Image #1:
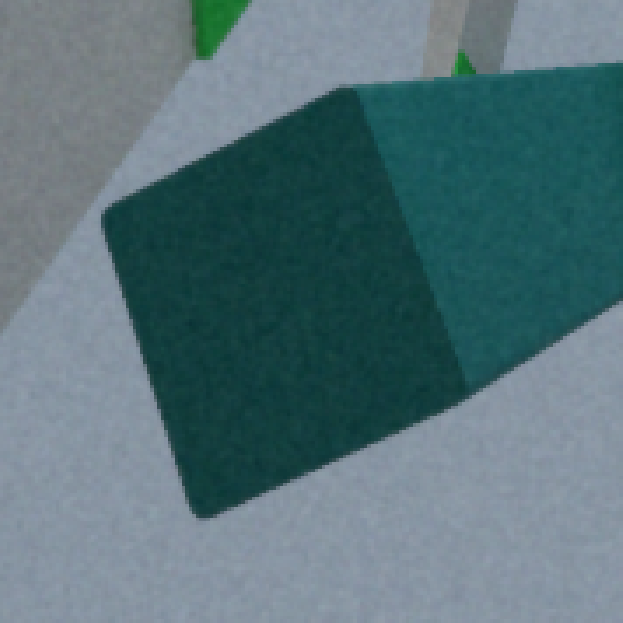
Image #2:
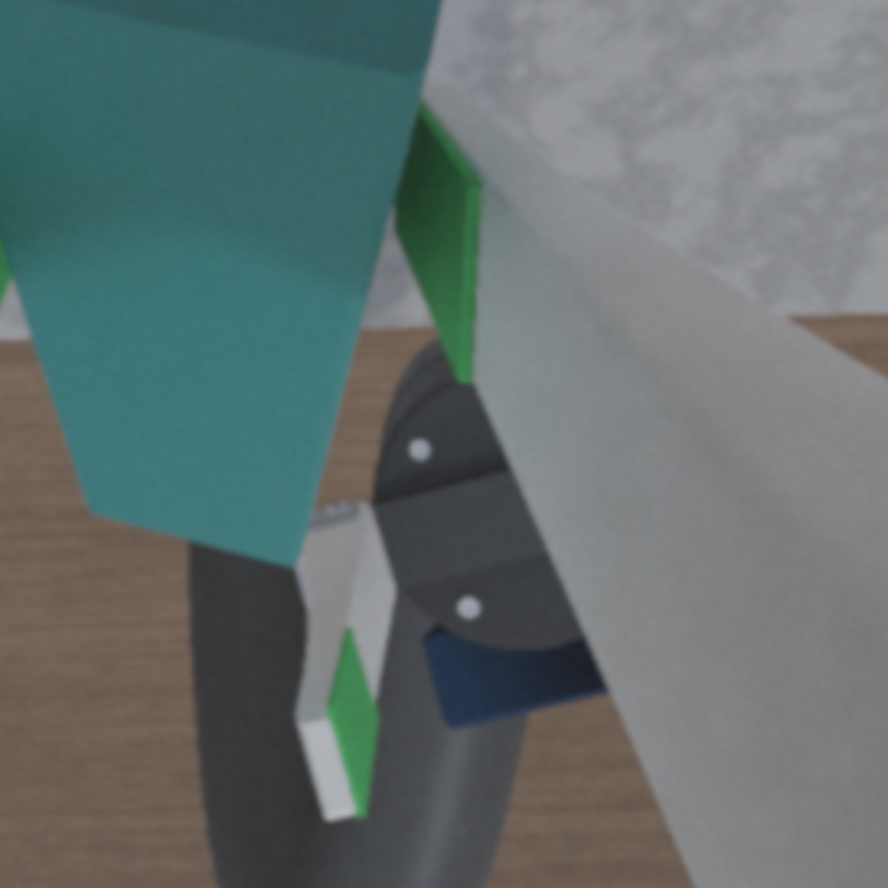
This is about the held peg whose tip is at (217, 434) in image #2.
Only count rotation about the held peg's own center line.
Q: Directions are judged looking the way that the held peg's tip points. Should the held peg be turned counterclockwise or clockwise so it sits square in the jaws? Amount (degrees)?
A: Counterclockwise, 14°
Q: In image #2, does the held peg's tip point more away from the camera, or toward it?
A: Away
